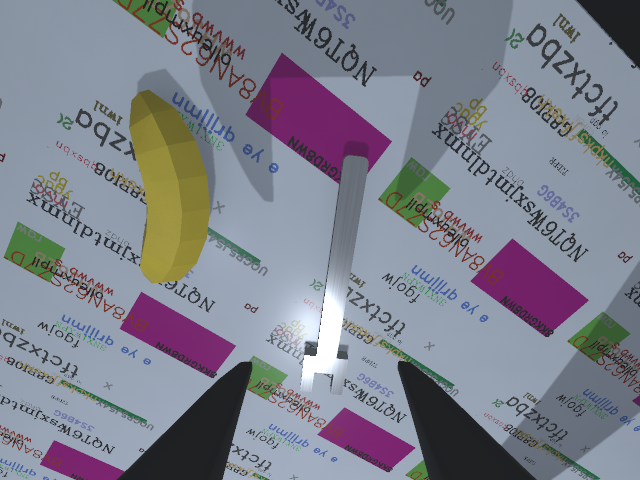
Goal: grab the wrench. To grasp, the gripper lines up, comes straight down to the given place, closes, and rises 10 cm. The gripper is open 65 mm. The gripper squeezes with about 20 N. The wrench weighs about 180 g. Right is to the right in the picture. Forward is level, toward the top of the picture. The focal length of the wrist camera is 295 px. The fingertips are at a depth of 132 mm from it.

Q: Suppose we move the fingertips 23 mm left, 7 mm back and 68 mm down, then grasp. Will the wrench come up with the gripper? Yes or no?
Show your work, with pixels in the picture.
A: Open fingertips: (241, 300) and (338, 299)
Their height above the table: 4 mm
Way in: a finger hits the wrench at (338, 305).
Answer: No
